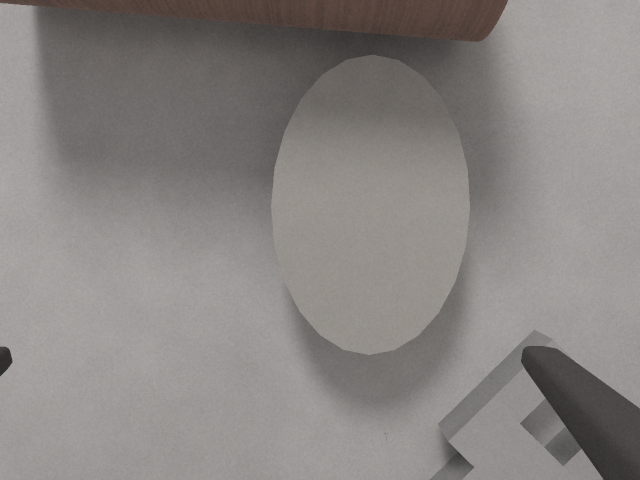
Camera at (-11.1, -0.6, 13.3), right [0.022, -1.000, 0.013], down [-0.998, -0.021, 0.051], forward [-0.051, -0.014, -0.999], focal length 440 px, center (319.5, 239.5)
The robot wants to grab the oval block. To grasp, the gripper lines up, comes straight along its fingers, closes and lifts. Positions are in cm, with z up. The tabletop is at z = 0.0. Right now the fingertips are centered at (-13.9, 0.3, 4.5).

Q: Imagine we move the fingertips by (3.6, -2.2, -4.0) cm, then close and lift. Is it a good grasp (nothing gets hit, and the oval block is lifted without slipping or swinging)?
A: Yes.

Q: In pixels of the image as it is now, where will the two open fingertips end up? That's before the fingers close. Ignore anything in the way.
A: (183, 190) and (539, 192)
